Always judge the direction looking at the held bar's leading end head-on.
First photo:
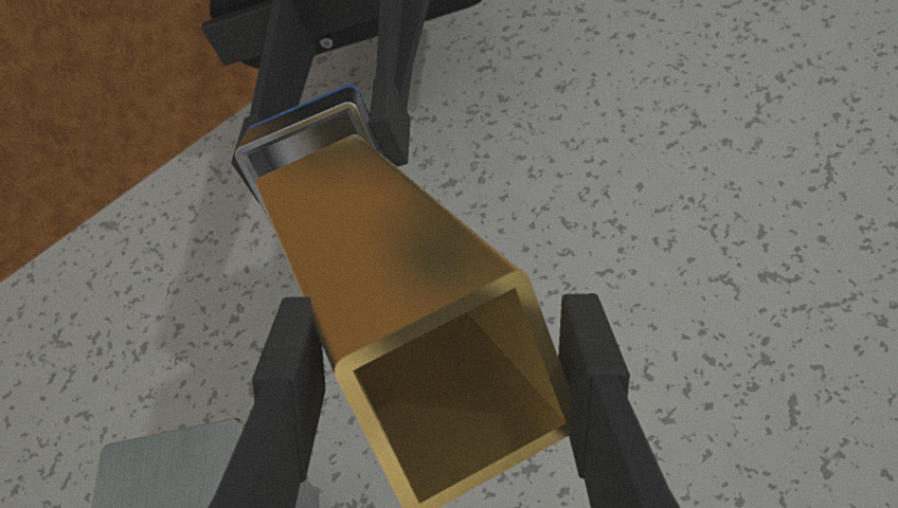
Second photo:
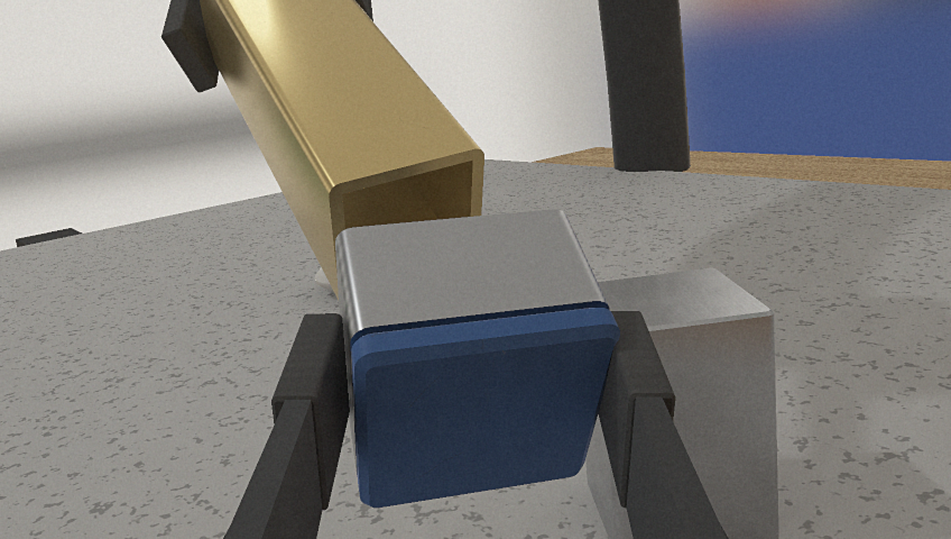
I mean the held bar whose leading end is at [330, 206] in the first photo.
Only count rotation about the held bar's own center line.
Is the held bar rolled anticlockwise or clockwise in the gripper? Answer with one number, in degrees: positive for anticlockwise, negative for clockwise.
-21

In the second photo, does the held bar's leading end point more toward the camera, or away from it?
Toward

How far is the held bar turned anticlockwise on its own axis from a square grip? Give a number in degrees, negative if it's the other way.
-21
